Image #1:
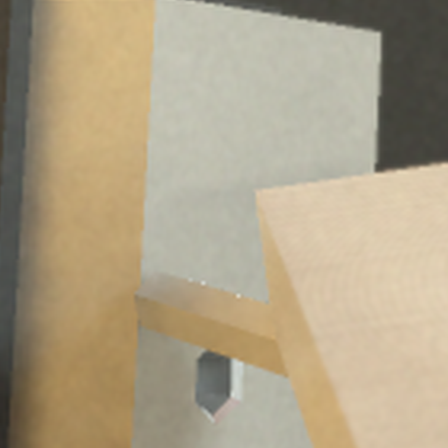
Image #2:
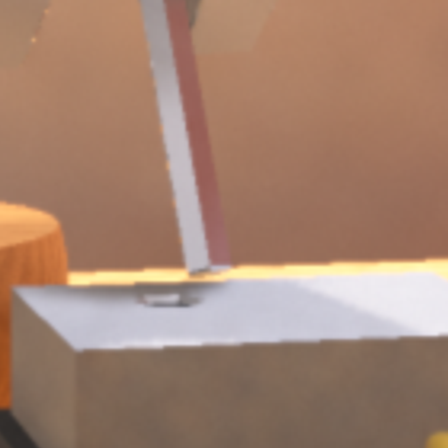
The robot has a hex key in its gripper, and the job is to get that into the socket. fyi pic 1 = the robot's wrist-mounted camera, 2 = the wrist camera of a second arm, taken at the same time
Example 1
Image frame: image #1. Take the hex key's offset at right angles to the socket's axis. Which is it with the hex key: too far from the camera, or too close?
Too close to the camera, 11.3 mm.
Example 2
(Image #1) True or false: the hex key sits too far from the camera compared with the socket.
False
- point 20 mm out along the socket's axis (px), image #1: (411, 404)
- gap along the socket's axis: 1.0 mm
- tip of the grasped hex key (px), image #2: (209, 273)
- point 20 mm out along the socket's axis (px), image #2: (169, 116)
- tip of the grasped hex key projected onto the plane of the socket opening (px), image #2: (209, 282)
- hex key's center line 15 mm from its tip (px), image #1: (254, 332)
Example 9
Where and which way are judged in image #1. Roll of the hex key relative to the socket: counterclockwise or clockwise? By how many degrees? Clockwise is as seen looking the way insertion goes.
counterclockwise, 19 degrees
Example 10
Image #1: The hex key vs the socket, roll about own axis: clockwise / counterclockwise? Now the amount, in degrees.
counterclockwise, 19 degrees
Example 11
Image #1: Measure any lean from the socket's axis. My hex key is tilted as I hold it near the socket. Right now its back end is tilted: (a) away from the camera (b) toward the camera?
b
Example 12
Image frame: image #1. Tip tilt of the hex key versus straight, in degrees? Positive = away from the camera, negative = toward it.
+20°
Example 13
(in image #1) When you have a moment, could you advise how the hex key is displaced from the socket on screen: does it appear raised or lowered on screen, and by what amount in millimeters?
Raised, 6.3 mm
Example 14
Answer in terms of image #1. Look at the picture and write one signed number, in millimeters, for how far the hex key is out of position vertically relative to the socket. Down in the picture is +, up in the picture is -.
-6.3 mm
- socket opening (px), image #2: (169, 301)
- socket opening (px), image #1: (219, 380)
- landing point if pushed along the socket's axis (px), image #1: (150, 300)
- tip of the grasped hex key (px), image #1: (158, 301)
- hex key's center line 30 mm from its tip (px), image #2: (165, 18)
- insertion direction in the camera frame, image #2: [0.00, 0.99, 0.10]
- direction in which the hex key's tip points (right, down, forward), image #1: [-0.46, -0.07, 0.89]
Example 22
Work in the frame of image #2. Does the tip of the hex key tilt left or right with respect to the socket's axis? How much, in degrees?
right, 10 degrees
